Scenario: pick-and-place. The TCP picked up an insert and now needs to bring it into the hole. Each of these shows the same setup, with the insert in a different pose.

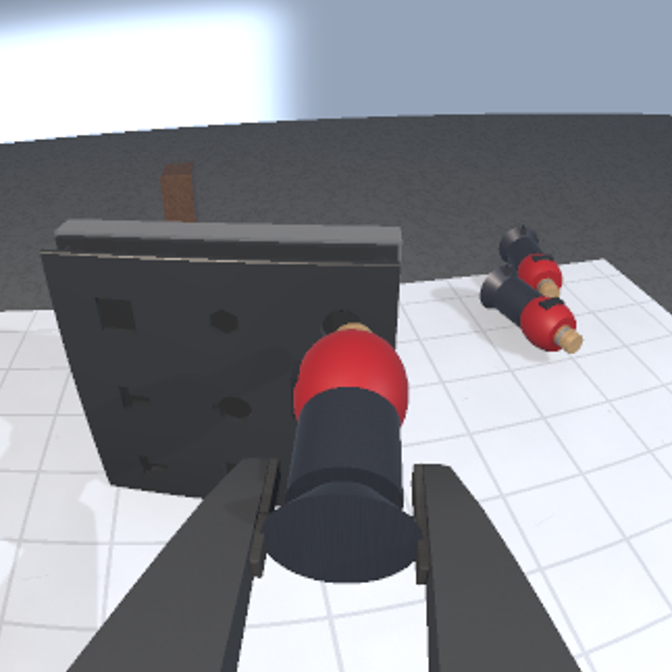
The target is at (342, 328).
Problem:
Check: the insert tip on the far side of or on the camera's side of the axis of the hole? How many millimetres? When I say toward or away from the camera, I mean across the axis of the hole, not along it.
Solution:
camera's side, 3.9 mm

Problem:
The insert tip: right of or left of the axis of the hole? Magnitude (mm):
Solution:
right, 3.8 mm

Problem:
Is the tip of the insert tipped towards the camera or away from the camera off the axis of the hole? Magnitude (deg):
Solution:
away, 1°
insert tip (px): (354, 339)
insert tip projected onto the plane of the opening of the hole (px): (355, 318)
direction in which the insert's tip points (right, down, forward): [0.07, -0.36, 0.93]

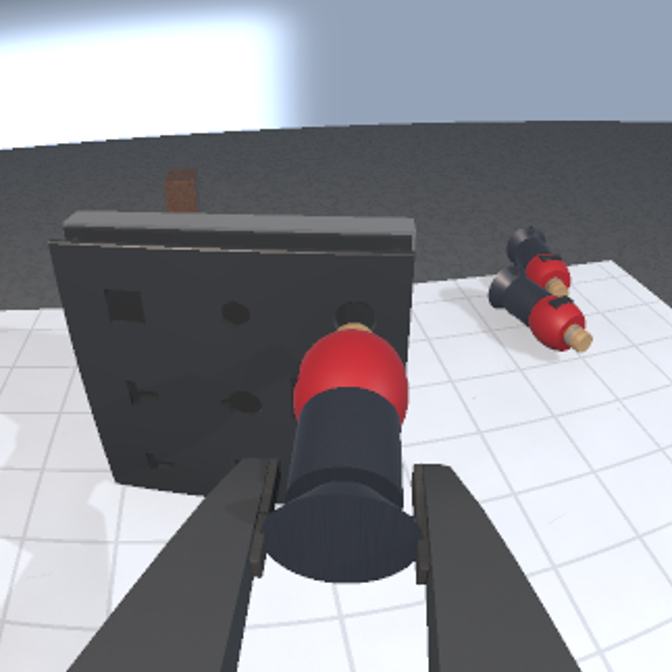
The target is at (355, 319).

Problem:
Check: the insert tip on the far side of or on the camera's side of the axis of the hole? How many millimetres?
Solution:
0.0 mm

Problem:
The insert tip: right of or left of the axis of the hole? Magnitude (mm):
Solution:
0.0 mm

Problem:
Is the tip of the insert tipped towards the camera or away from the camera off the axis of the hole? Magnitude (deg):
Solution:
0°
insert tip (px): (354, 339)
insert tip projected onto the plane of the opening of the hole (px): (355, 319)
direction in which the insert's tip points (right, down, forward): [0.07, -0.36, 0.93]

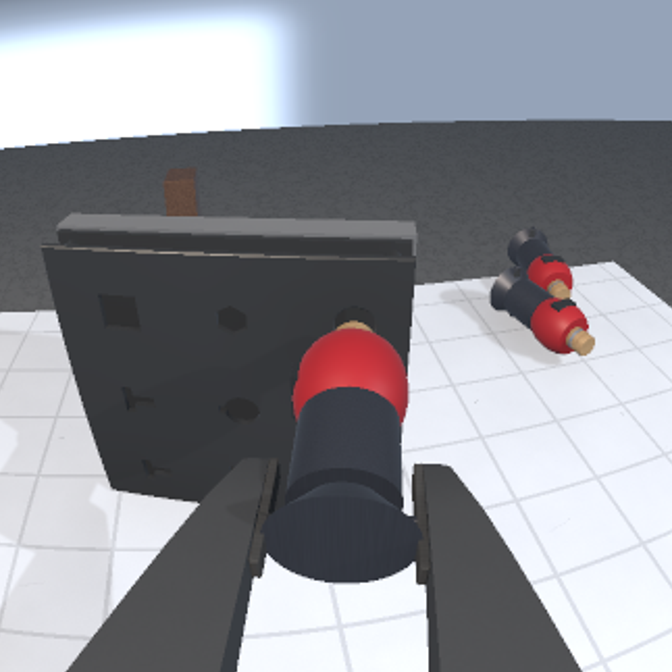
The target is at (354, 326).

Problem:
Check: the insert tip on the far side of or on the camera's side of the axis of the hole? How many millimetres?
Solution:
far side, 0.1 mm

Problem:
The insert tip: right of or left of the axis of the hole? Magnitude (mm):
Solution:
left, 0.1 mm

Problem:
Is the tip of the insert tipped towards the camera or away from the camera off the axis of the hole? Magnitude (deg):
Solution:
0°
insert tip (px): (353, 338)
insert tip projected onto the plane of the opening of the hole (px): (354, 326)
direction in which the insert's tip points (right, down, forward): [0.07, -0.37, 0.93]

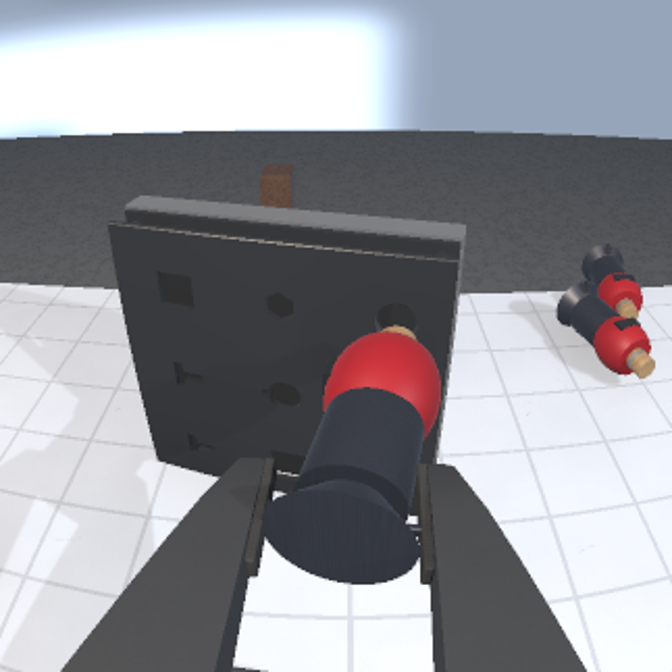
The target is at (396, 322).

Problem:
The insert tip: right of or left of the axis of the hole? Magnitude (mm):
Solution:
right, 1.9 mm

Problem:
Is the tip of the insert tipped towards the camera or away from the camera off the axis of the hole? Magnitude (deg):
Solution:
0°
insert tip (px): (397, 342)
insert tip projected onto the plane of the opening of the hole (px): (402, 323)
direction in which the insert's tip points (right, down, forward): [0.25, -0.35, 0.90]

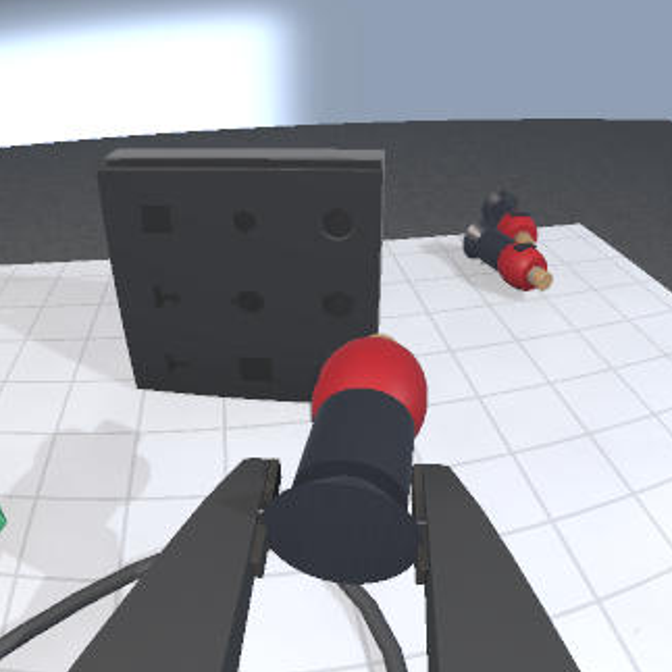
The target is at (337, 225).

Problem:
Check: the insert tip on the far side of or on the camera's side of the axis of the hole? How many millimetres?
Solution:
far side, 10.1 mm

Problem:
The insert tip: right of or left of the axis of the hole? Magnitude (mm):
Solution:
right, 16.5 mm

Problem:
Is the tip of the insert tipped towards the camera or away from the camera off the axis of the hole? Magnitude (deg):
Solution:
away, 4°
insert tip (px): (380, 350)
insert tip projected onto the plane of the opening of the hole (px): (378, 250)
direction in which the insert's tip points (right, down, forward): [0.18, -0.29, 0.94]

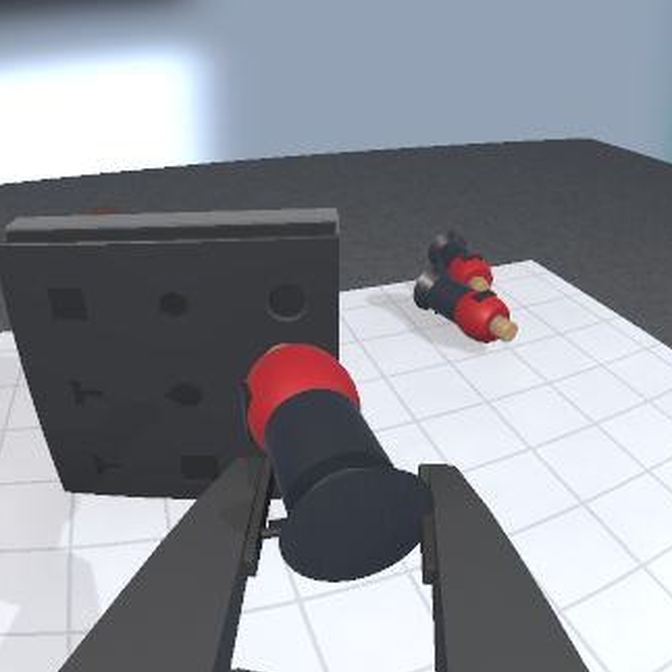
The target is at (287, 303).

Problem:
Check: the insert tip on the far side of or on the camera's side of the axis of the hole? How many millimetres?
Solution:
far side, 7.5 mm

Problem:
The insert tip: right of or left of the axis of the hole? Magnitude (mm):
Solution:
left, 1.8 mm

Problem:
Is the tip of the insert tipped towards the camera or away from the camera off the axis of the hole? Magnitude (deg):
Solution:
away, 5°
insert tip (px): (282, 361)
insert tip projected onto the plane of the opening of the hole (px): (282, 323)
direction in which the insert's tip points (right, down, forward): [-0.28, -0.22, 0.94]

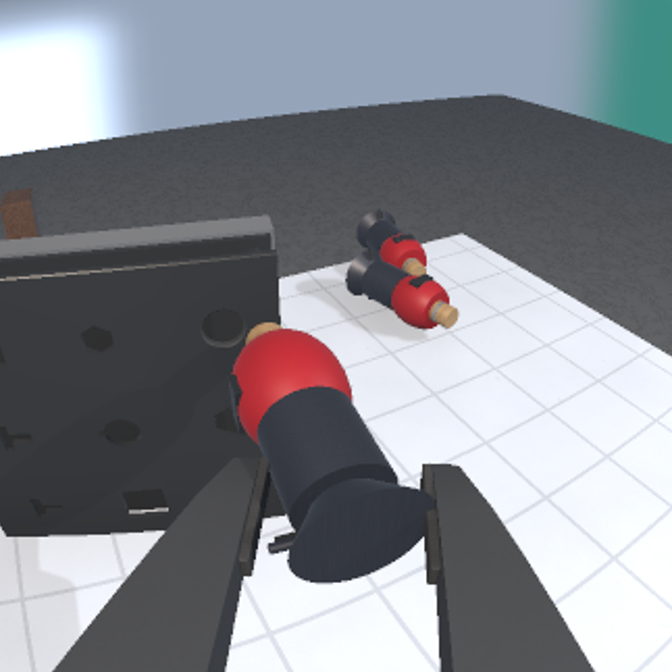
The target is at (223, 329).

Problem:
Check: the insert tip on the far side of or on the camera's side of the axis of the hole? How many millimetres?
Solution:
far side, 2.3 mm

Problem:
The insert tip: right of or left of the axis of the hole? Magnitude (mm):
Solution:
right, 11.4 mm

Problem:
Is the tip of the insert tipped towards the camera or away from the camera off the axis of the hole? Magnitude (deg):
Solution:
towards, 2°
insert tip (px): (265, 339)
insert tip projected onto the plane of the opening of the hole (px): (262, 328)
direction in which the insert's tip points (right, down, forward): [-0.35, -0.37, 0.86]

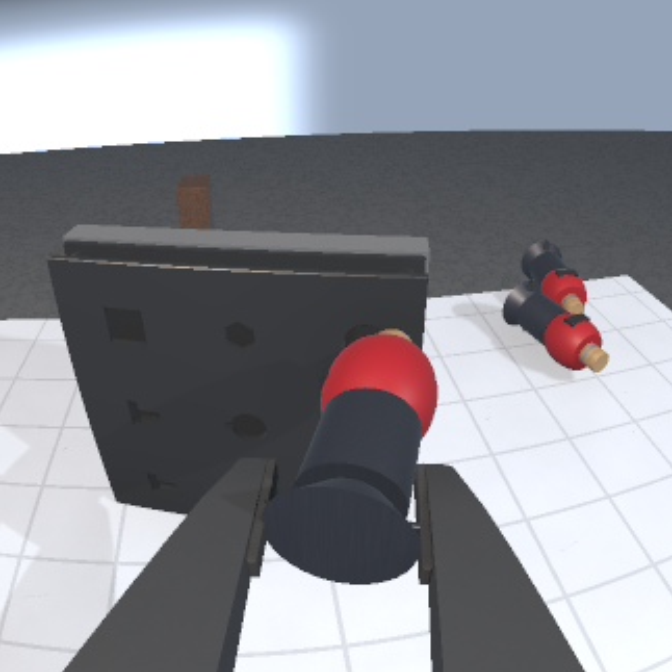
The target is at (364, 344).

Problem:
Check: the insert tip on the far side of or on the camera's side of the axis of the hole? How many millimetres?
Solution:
camera's side, 0.2 mm

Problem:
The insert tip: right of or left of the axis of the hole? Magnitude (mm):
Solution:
right, 8.2 mm

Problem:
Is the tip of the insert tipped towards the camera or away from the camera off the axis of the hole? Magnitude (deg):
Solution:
away, 1°
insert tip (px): (392, 346)
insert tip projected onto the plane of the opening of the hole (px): (392, 344)
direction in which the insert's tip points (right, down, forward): [0.23, -0.32, 0.92]
